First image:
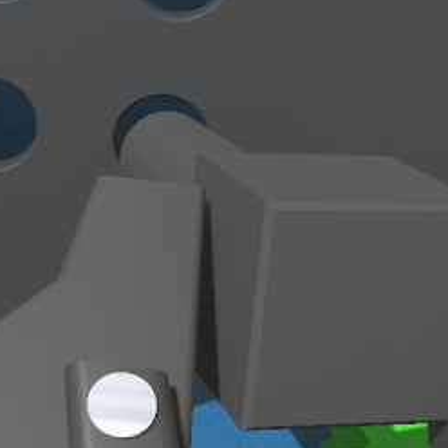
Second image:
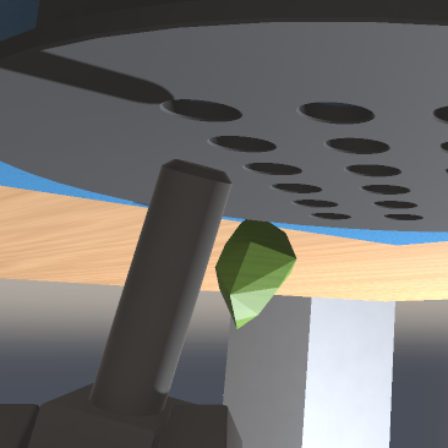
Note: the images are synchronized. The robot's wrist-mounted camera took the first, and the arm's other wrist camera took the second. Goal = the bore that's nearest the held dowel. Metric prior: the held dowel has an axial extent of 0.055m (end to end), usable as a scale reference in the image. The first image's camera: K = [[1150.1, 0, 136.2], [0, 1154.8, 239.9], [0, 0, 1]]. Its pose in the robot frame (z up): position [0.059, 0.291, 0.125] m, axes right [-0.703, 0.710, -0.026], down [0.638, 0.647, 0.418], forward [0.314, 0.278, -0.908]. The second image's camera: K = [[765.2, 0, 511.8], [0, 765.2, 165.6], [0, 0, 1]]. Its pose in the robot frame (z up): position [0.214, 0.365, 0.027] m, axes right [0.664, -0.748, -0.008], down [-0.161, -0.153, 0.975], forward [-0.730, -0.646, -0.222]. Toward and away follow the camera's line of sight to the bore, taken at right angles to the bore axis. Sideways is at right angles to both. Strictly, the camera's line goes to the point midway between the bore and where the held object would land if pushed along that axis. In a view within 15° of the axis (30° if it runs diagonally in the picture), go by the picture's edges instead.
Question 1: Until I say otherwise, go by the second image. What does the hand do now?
Swing the held dowel's rear end 11° right and 14° toward the camera, pivoting on its tip. Shift the held dowel 0.0006 m left and 0.0014 m toward the camera. Then push it straight in.
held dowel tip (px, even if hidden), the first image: (162, 155)
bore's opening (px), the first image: (161, 142)
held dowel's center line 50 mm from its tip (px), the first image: (337, 296)
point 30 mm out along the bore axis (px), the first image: (159, 245)
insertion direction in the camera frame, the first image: [0.03, -0.42, 0.91]
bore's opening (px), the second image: (201, 111)
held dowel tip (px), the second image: (200, 165)
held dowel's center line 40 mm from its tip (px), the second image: (123, 413)
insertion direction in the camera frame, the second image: [0.01, -0.98, 0.22]
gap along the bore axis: 0.0085 m
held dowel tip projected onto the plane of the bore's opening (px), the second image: (205, 113)
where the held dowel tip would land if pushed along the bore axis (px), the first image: (162, 130)
